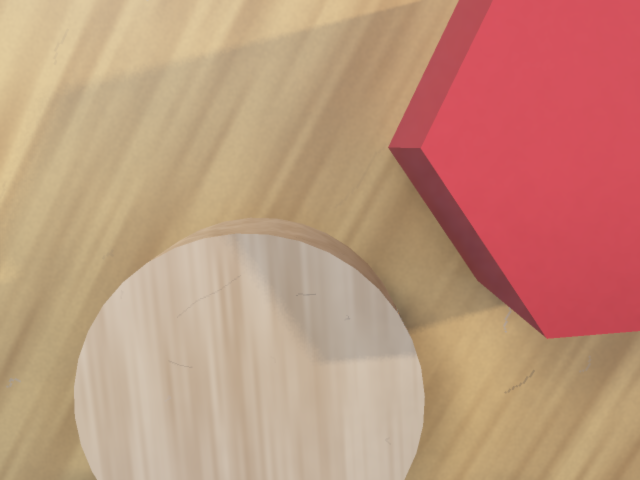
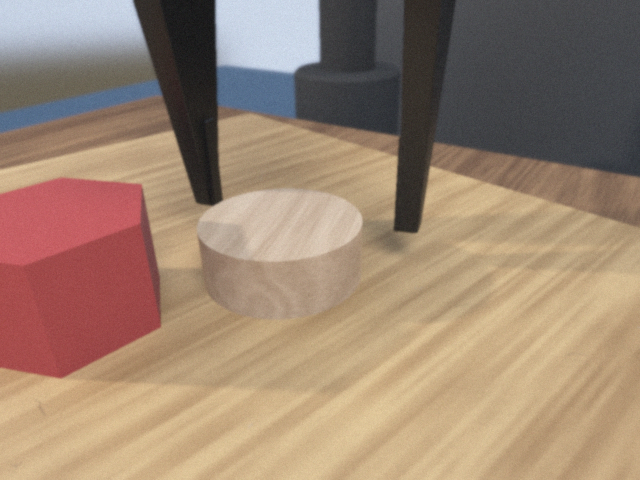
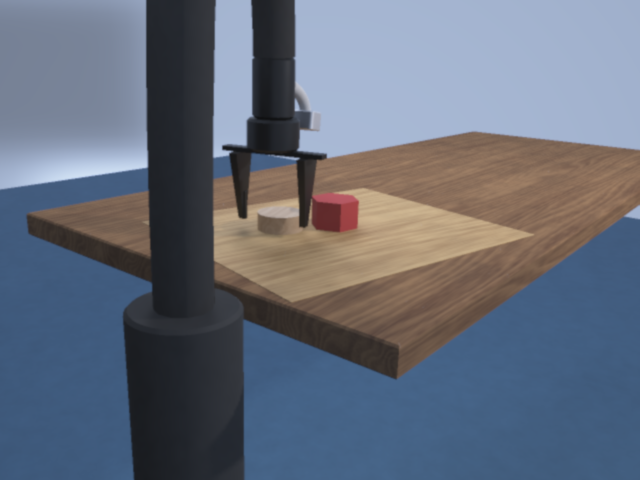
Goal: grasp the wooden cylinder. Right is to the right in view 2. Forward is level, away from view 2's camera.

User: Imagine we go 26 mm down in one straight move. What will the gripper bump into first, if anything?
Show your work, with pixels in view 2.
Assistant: Path of the gripper's tip: [302, 215] to [304, 273]
Height above the table: 13 mm to -13 mm
After 13 mm, a finger hits the table at [218, 235].
Answer: The table
